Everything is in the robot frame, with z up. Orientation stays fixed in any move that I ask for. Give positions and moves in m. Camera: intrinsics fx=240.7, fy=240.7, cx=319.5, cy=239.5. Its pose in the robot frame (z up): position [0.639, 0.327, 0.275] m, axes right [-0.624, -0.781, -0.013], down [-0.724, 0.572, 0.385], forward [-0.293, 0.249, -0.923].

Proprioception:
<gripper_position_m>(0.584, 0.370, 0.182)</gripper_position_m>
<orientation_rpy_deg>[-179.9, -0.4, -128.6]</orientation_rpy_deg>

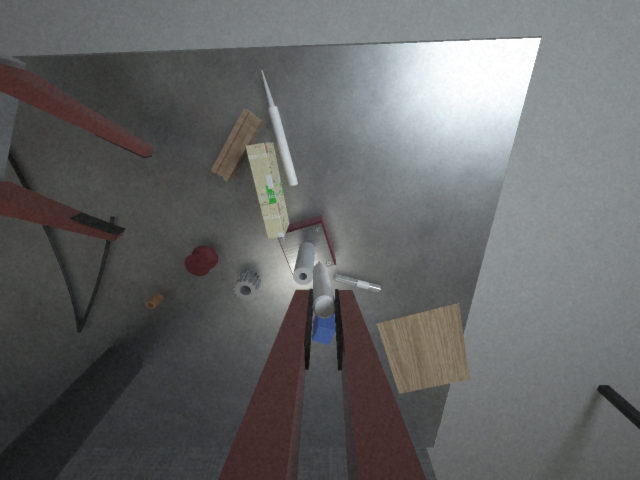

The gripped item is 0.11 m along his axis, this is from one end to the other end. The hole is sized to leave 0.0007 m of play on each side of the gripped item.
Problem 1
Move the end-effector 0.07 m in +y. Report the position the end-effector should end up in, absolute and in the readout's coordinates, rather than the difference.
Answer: (0.584, 0.440, 0.182)
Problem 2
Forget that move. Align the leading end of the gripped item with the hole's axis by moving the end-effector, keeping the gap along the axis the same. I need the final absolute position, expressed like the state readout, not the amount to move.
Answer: (0.580, 0.392, 0.182)
